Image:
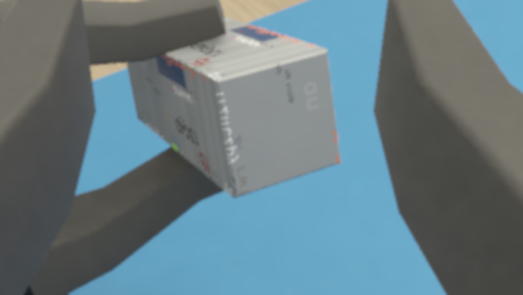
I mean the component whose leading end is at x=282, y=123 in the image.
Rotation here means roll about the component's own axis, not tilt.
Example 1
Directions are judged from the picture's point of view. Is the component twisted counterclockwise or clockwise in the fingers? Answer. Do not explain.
Clockwise
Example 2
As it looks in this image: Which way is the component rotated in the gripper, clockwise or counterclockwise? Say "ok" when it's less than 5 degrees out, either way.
Clockwise
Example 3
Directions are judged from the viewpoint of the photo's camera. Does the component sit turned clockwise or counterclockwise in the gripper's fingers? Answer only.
Clockwise
